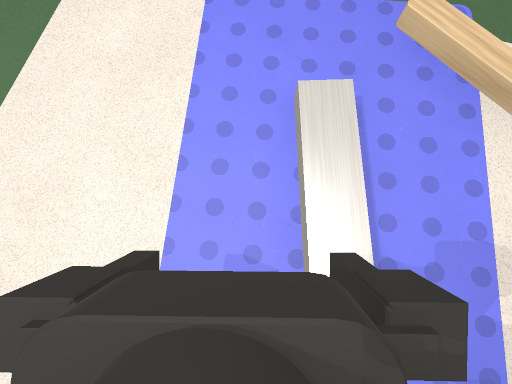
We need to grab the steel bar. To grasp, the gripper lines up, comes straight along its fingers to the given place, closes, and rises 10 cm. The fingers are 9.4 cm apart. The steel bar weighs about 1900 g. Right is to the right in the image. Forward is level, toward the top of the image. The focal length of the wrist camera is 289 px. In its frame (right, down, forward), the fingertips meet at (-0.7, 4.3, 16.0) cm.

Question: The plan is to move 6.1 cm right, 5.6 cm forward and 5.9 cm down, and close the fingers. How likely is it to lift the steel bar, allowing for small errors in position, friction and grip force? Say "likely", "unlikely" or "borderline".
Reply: borderline

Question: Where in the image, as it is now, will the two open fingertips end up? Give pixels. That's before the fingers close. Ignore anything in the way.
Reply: (267, 195) and (385, 195)

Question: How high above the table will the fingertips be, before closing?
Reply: 1.2 cm

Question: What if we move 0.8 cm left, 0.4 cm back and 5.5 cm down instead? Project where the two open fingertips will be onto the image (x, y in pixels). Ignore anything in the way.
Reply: (174, 273) and (301, 275)

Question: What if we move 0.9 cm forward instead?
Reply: (161, 251) and (328, 253)

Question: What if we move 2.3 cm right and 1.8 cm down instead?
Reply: (206, 268) and (360, 270)

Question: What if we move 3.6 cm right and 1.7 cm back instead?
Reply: (222, 301) and (398, 303)
